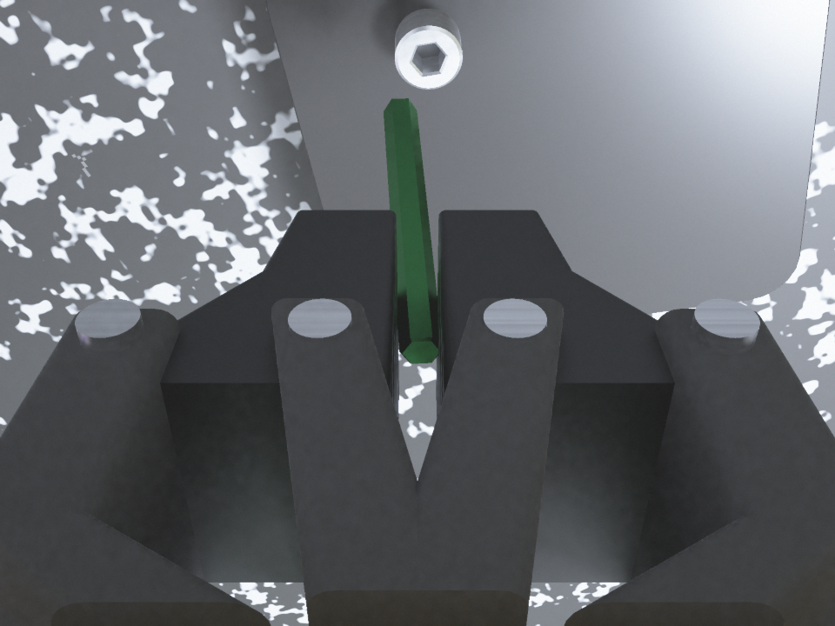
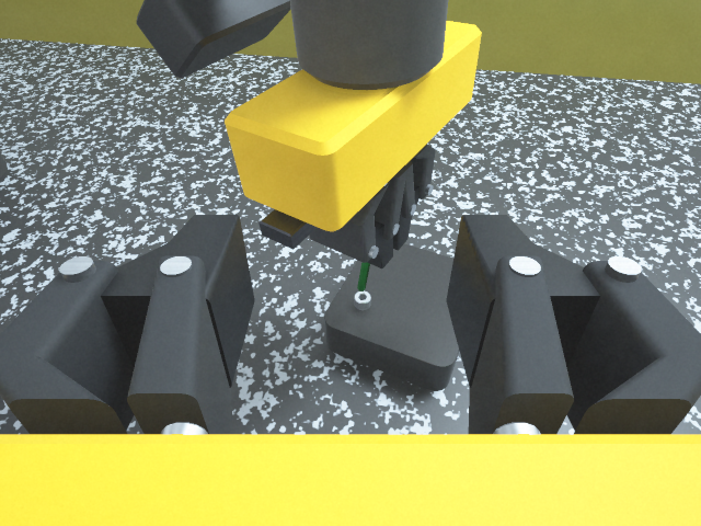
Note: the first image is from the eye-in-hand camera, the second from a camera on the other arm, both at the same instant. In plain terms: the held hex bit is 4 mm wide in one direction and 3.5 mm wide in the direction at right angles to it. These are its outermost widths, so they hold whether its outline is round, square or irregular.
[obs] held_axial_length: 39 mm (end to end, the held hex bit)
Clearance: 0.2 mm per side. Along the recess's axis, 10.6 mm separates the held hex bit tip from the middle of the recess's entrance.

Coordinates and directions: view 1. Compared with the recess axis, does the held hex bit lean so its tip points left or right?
left
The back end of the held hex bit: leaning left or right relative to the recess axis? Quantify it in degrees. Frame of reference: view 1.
right, 2.5°
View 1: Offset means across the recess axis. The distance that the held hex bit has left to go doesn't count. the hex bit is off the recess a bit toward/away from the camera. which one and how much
away, 1 mm
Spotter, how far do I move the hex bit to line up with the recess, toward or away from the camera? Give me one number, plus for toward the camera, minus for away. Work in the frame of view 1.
+1 mm
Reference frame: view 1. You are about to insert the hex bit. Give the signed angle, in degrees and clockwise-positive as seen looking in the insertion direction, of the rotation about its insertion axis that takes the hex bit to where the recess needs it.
-9.5°
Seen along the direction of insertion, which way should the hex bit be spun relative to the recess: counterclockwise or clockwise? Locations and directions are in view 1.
It should be spun counterclockwise.
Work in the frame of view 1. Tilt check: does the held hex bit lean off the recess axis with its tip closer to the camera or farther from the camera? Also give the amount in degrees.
closer, 6.1°
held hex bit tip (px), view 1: (400, 110)
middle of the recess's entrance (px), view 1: (428, 59)
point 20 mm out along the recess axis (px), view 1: (433, 137)
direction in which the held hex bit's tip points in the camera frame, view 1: [-0.06, -0.72, 0.69]
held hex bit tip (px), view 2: (361, 288)
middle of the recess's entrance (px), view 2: (362, 296)
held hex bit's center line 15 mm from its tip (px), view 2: (365, 268)
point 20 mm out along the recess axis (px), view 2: (362, 270)
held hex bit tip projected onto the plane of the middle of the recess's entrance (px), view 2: (361, 302)
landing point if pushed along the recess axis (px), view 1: (399, 70)
